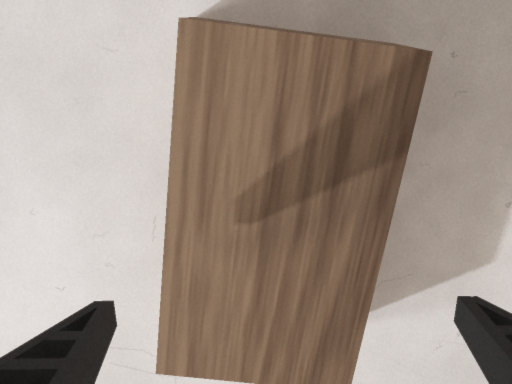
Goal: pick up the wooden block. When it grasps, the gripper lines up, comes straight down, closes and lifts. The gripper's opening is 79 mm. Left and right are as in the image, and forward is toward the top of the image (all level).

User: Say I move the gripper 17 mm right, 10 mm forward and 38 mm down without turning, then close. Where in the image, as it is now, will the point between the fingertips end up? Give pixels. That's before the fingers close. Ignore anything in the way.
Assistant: (336, 209)

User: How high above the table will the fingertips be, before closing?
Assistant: 14 mm

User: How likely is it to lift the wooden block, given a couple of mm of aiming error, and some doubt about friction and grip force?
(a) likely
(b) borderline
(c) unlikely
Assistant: c
